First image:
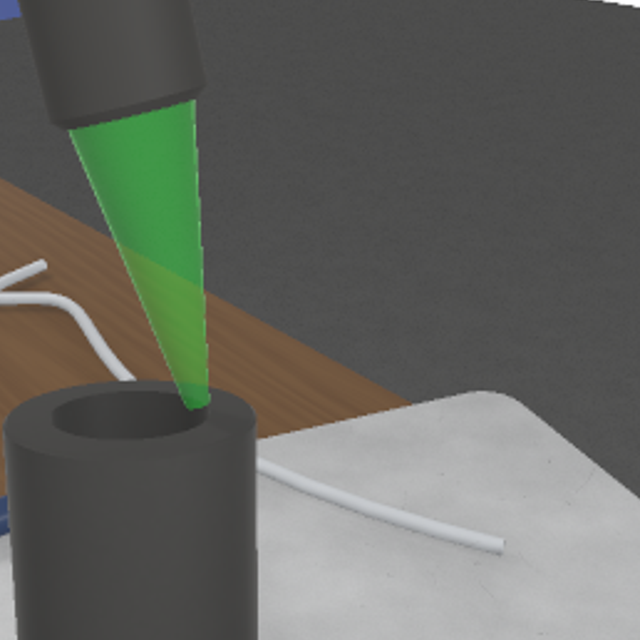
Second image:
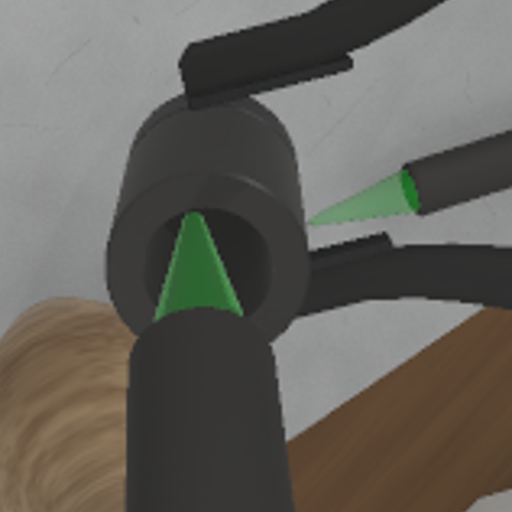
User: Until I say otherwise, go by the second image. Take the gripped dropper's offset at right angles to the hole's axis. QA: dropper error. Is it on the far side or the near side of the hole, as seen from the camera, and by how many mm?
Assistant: Near side, 6.3 mm

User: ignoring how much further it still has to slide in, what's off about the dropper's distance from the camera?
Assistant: it's too close

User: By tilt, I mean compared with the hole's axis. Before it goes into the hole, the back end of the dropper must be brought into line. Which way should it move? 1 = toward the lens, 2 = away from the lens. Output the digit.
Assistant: 1

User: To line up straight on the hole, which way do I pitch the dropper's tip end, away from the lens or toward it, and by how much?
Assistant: Away from the lens, 11°

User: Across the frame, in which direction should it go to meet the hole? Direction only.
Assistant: right

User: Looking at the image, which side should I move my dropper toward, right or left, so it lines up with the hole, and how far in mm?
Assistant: Right, 2.0 mm

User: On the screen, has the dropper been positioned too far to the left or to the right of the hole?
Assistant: It has been positioned too far to the left.

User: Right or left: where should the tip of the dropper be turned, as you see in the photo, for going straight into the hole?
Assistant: right
